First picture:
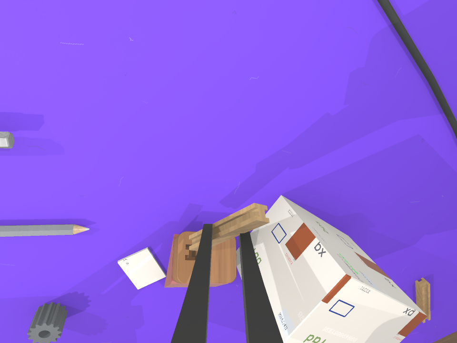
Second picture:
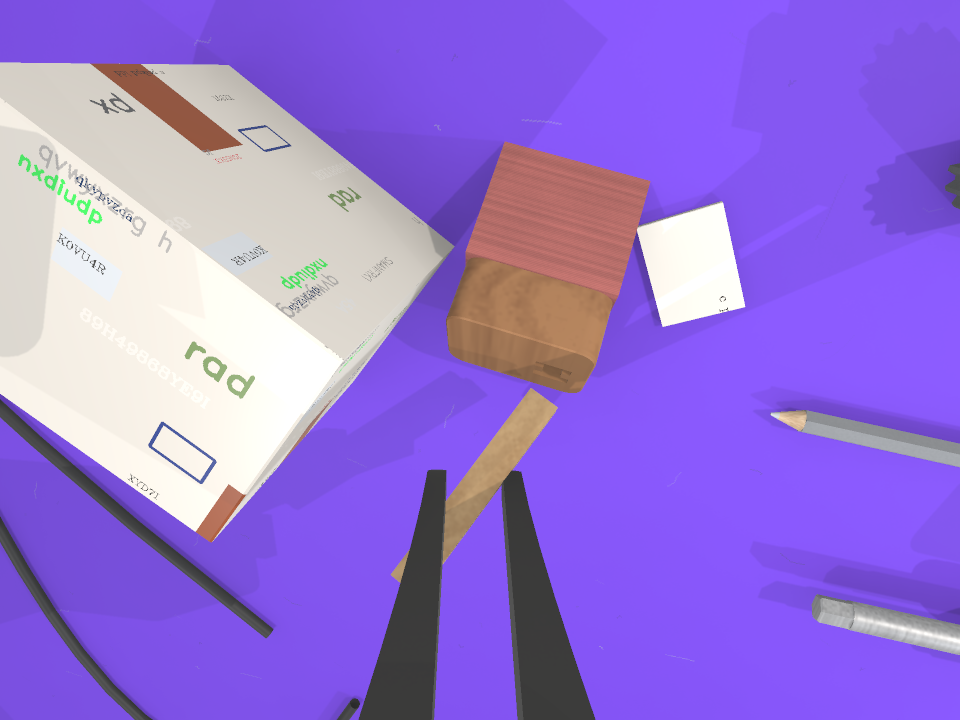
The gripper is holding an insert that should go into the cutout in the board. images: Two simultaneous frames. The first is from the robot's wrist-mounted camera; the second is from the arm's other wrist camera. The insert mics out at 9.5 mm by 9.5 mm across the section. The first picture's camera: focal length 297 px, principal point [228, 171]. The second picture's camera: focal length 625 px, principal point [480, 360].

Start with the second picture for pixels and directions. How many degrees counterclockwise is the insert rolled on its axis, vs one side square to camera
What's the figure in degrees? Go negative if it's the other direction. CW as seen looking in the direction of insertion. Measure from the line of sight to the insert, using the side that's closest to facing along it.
3
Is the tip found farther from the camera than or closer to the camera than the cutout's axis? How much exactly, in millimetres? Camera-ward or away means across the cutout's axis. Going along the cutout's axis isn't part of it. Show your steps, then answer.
The second picture: tip at [543, 399], cutout at [551, 372]
The first picture: tip at [195, 243], cutout at [192, 252]
Let g be the gap along the axis, d the offset away from the second picture's camera, and s the offset to the right in the second picture
s ≈ 0.1 mm
In the second picture it looks 8.4 mm out along the axis: 0.94 g + 0.34 d = 8.4
In the first picture it looks -4.8 mm across the axis (down is positive): -0.93 d - 0.36 s = -4.8
Solving: g = 7.1 mm, d = 5.1 mm
Answer: 5.1 mm farther
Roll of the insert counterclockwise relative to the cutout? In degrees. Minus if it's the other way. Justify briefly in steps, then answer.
Across its tip, its midline runs from [530, 390] to [556, 409]
Matched to the cutout, that would run from [530, 390] to [556, 409]
So it's rolled about 0°
Answer: 0
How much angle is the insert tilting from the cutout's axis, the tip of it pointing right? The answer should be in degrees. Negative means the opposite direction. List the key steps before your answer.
Tip at [543, 399]
30 mm back along its center line: [482, 482]
If it were straight, that would be at [514, 498]
The difference has a component of 36.0 px left
At about 3.54 px/mm, that's 36.0 / 3.54 = 10.2 mm
Its back end leans asin(10.2 / 30) = 20° that way, so its tip points right
Answer: 20
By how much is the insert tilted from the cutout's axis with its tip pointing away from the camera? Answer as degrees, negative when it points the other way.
-9
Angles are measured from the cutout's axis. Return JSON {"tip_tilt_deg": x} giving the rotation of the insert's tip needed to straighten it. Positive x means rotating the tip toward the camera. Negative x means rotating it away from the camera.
{"tip_tilt_deg": -9}
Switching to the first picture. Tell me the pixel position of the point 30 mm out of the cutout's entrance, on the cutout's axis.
[203, 247]
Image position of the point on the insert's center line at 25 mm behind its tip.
[217, 233]
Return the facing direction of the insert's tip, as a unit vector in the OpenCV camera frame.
[-0.62, 0.41, 0.67]
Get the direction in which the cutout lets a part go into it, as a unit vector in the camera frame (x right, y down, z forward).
[-0.33, 0.33, 0.89]
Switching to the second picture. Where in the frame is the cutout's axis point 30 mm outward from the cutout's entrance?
[522, 471]
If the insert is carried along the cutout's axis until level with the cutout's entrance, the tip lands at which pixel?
[550, 378]
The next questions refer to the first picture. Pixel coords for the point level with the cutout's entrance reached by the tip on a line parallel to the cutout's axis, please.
[192, 244]
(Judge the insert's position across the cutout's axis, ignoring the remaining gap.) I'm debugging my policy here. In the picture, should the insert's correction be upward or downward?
Downward
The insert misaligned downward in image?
No
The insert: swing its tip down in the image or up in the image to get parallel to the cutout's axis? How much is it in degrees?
9° up
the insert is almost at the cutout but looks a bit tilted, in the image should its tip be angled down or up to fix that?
its tip should be angled up.
